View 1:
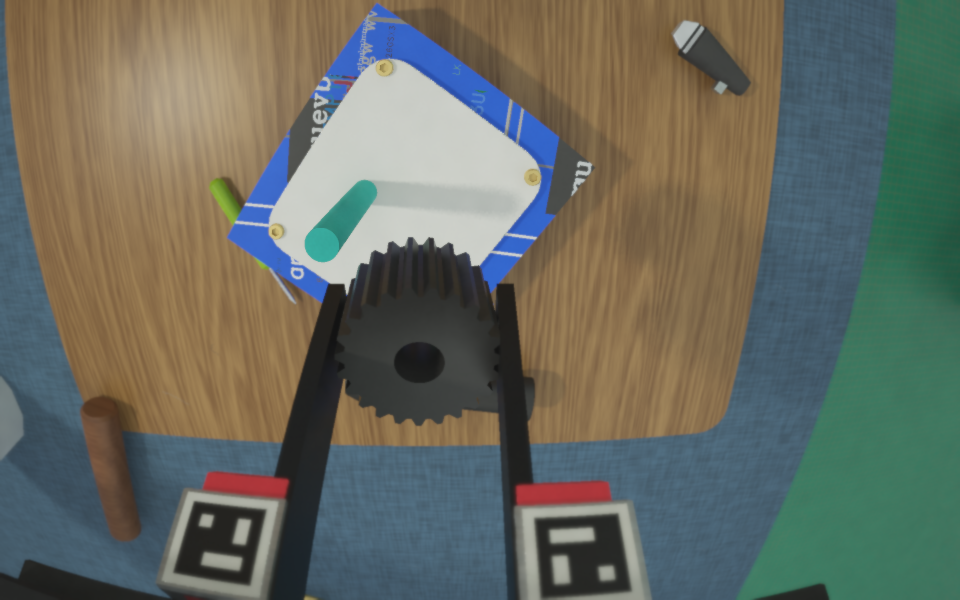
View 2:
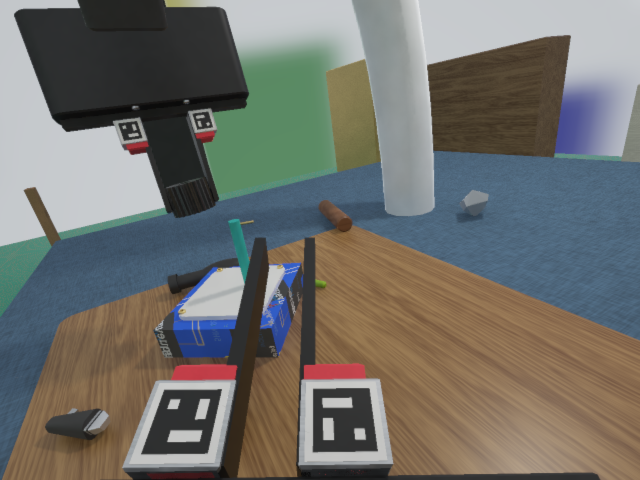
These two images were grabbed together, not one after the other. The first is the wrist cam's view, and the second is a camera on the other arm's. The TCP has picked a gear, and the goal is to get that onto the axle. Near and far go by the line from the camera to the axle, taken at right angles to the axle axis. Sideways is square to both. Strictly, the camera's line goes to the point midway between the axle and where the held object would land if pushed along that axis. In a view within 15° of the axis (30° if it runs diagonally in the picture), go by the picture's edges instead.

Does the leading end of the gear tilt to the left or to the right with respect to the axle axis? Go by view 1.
left

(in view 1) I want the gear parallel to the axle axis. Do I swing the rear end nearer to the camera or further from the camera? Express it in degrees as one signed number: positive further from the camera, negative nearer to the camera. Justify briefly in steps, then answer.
Leading end at (419, 303)
20 mm back along its center line: (419, 355)
If it were straight, that would be at (410, 346)
The difference has a component of 4.9 px further from the camera
At about 4.64 px/mm, that's 4.9 / 4.64 = 1.1 mm
Its rear end leans asin(1.1 / 20) = 3° that way, so its leading end points nearer to the camera
Answer: -3
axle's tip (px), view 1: (321, 245)
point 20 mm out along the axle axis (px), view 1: (298, 275)
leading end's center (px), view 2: (195, 210)
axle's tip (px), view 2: (233, 220)
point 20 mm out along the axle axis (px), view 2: (227, 196)
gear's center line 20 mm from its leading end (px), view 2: (186, 186)
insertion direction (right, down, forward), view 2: [0.13, 0.91, 0.39]
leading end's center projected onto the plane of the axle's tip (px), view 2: (200, 226)
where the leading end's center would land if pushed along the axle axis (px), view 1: (423, 281)
